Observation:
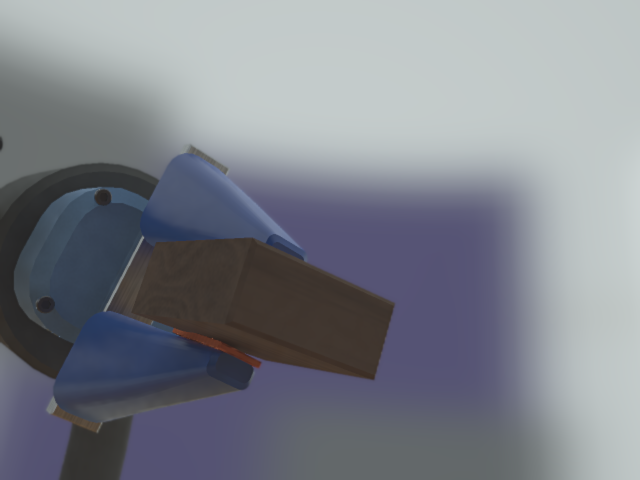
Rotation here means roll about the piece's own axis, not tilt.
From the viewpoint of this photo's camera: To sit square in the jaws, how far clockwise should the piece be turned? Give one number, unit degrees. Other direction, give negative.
6
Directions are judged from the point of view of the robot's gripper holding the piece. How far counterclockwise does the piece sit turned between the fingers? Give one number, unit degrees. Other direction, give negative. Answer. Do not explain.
-6
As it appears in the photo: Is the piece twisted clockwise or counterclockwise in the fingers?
Counterclockwise
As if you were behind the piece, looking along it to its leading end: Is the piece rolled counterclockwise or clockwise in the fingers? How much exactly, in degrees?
Clockwise, 6°
